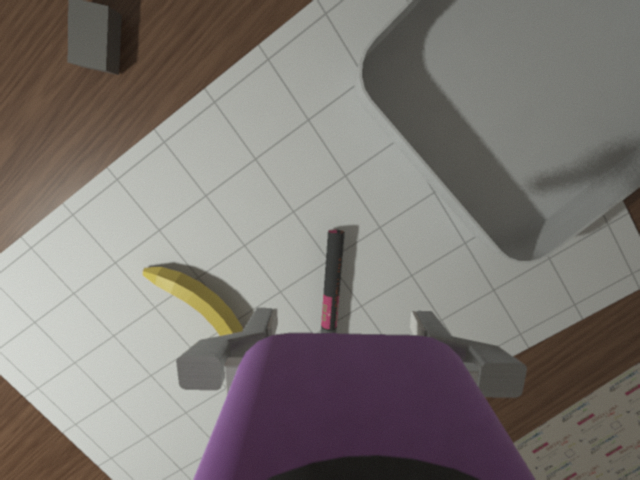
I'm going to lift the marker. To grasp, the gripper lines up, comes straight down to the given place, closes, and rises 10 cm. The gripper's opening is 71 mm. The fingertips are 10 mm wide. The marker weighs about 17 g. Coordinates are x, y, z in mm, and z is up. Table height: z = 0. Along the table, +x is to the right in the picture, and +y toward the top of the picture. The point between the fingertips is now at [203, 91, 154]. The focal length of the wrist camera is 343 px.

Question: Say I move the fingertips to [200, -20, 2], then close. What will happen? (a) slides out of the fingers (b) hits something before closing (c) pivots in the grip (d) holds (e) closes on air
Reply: d

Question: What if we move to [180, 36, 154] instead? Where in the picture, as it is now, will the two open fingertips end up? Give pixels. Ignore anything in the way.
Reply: [242, 402] and [364, 405]

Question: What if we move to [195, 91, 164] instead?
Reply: [259, 325] and [398, 327]

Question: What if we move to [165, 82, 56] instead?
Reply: [249, 269] and [335, 270]

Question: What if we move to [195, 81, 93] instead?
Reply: [279, 289] and [378, 290]
